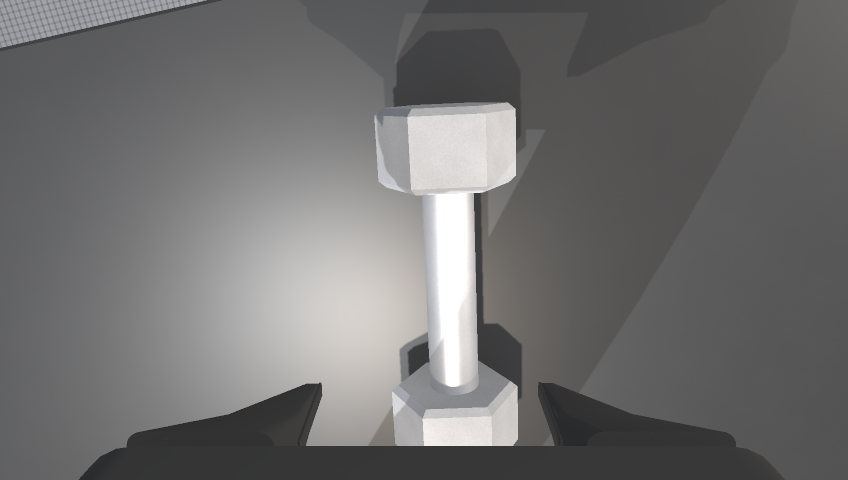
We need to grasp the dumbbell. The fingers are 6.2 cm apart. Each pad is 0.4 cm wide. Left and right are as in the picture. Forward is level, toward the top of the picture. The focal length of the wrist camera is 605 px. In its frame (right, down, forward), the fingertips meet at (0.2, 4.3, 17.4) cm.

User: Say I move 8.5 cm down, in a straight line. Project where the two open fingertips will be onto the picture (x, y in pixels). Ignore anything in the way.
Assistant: (356, 291) and (502, 291)

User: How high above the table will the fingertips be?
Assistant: 6.0 cm

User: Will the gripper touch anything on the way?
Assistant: No
